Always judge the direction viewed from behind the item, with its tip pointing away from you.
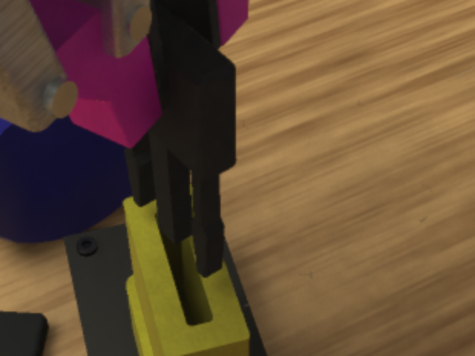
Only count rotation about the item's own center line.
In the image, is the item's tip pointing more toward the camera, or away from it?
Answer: Away

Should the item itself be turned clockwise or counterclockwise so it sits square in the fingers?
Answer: Counterclockwise

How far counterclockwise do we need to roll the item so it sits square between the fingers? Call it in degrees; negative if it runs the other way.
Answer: 21.0
